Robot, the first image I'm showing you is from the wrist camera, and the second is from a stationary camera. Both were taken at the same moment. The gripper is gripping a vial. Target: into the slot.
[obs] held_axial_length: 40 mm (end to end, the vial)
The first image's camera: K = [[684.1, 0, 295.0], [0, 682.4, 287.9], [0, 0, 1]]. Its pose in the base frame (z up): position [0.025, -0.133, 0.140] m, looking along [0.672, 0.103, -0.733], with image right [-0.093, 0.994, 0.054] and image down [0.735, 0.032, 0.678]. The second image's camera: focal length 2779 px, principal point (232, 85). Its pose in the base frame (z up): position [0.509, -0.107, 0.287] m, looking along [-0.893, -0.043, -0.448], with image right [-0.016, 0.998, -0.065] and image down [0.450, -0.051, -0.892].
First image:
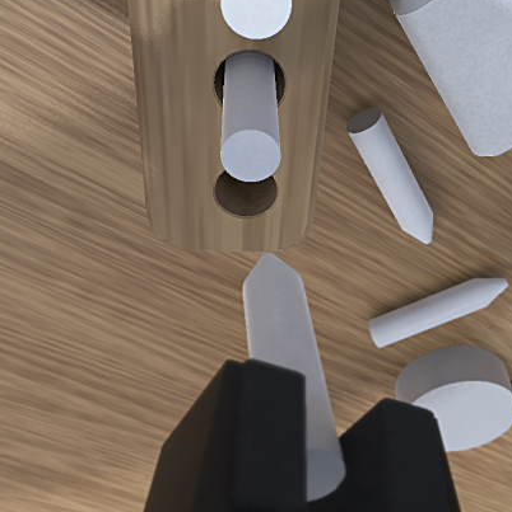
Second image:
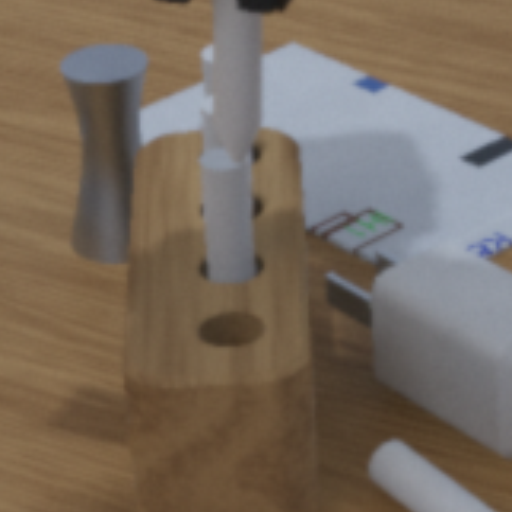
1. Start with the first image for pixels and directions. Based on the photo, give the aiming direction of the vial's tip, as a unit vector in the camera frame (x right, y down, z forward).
[-0.12, -0.59, 0.80]
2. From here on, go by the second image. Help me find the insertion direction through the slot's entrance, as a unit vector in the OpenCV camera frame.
[0.06, 0.89, 0.45]
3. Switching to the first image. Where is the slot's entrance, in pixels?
(246, 192)
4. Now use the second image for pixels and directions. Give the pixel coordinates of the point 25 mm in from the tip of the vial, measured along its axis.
(237, 23)
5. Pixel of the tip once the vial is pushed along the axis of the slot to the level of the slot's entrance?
(248, 303)
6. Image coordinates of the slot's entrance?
(231, 328)
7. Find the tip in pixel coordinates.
(238, 161)
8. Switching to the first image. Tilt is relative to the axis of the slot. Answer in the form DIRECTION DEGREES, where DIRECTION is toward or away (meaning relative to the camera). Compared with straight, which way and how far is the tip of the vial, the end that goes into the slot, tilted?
away 6
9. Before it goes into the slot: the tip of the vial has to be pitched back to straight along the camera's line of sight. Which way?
Toward the lens
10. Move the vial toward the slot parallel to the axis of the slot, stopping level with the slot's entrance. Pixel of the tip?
(264, 156)
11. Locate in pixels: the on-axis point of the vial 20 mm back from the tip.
(282, 347)
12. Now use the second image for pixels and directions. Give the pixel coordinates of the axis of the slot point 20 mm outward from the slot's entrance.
(224, 227)
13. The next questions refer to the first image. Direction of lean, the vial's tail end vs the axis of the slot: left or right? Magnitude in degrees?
Right, 4°
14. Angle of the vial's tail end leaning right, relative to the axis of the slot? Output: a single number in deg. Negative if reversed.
4
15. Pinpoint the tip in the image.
(268, 258)
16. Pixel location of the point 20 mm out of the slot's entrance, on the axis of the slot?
(246, 261)
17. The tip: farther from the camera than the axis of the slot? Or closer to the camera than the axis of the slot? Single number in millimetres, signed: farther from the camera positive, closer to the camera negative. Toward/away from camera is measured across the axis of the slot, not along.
-7.7
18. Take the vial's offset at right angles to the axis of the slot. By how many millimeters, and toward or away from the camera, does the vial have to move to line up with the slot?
7.7 mm away from the camera.
